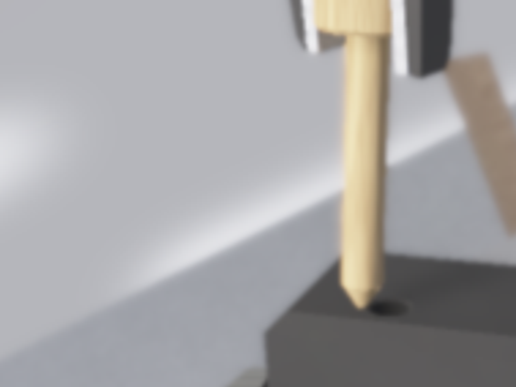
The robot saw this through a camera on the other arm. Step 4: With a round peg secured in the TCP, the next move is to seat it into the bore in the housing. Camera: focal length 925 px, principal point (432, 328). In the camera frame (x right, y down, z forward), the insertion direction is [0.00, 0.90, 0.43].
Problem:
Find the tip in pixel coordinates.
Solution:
(362, 305)
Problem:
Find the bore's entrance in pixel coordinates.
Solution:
(389, 306)
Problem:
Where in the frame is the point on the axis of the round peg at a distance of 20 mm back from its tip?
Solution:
(366, 152)
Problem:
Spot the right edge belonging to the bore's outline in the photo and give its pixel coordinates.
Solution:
(410, 306)
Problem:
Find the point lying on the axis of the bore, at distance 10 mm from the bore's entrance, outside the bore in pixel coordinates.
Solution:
(388, 235)
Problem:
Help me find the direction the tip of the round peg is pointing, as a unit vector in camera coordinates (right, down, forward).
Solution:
[-0.06, 0.91, 0.40]
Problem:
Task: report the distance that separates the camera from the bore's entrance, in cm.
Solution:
12.2 cm
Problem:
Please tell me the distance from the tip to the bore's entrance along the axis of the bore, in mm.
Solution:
1.1
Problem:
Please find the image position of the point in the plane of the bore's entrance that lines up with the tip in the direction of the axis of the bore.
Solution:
(362, 312)
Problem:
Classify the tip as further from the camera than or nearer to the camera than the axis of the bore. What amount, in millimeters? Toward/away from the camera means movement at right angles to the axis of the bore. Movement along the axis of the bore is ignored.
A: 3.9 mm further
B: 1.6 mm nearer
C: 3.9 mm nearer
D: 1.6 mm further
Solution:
B
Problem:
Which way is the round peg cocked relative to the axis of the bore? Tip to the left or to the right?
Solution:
Left
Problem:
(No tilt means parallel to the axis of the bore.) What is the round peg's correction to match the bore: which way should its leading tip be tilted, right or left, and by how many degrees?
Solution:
Right, 3 degrees
